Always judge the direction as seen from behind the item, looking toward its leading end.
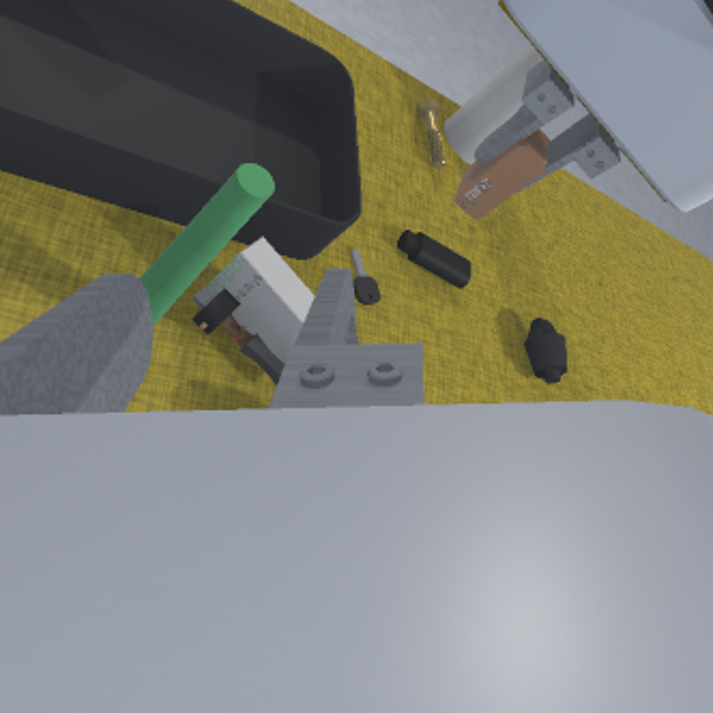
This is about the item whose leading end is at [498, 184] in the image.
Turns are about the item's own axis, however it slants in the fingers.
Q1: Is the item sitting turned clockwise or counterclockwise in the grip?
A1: clockwise
